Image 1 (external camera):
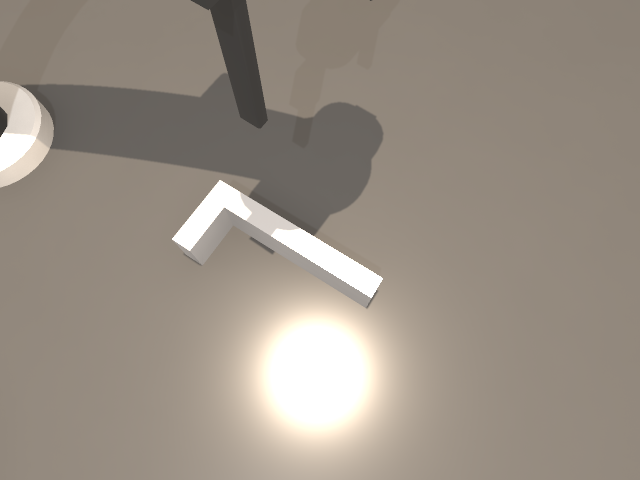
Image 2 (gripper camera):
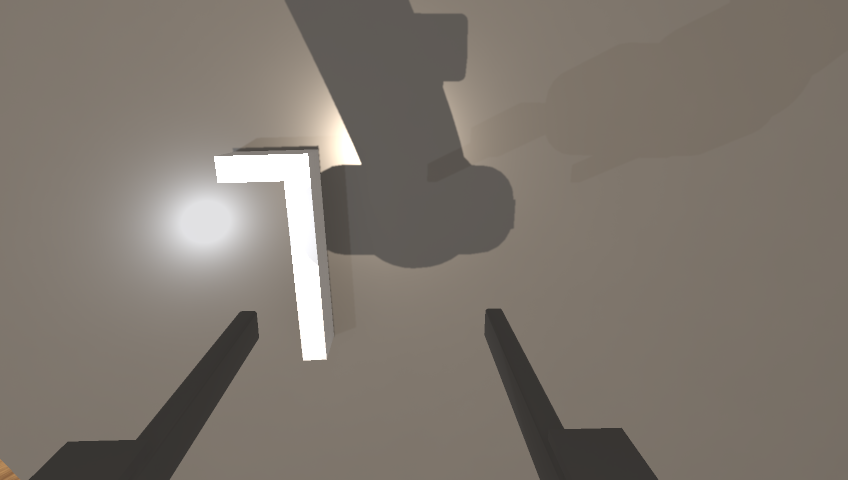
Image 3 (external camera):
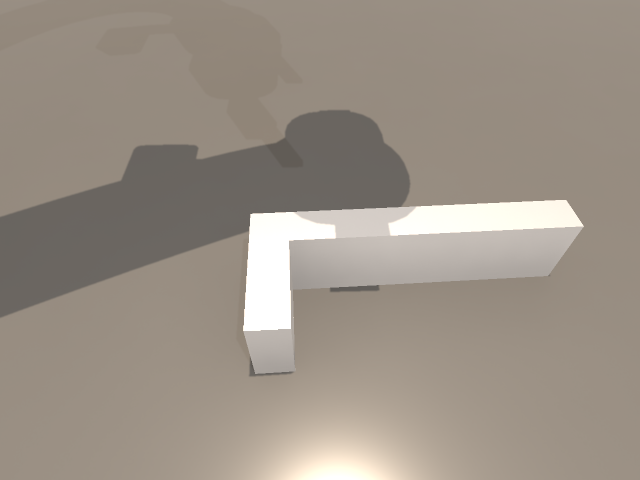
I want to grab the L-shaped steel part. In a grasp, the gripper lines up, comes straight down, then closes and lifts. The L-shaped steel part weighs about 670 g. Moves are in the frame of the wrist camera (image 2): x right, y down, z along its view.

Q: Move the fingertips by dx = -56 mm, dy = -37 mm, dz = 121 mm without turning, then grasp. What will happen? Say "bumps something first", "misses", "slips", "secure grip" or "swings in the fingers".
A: secure grip

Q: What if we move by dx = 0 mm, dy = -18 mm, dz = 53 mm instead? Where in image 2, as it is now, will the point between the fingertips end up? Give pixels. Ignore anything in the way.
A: (385, 265)

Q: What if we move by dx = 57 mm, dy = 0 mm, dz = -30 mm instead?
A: (552, 340)

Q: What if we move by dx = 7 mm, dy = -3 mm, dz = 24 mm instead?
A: (396, 304)

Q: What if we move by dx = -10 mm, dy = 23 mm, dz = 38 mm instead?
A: (360, 357)

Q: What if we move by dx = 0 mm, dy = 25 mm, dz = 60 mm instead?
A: (386, 350)

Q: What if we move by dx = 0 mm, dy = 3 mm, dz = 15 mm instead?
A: (377, 321)

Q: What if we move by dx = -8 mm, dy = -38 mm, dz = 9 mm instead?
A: (354, 218)
